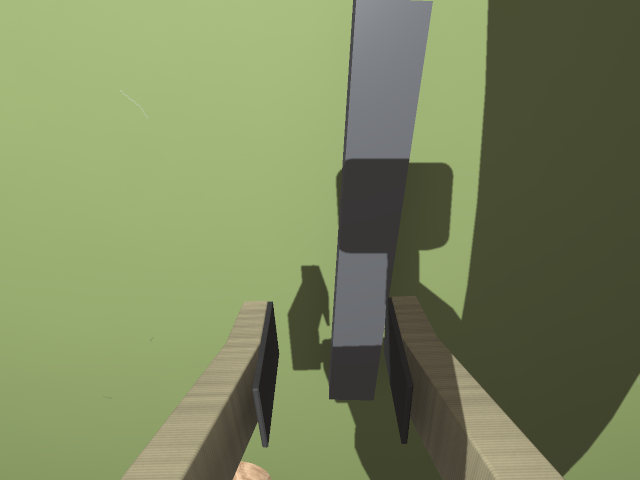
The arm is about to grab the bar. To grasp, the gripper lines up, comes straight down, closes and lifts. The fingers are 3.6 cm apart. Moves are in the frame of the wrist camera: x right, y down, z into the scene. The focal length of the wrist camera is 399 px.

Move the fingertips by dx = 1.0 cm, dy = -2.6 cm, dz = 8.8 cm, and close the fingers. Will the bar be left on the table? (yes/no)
yes

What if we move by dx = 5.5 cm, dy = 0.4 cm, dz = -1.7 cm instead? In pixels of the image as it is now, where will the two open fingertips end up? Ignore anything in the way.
[459, 355] and [584, 351]

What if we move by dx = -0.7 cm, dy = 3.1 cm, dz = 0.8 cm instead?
[259, 410] and [361, 407]

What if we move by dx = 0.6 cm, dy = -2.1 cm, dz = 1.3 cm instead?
[295, 262] and [394, 258]

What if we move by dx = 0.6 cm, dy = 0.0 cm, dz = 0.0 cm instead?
[295, 328] and [403, 324]
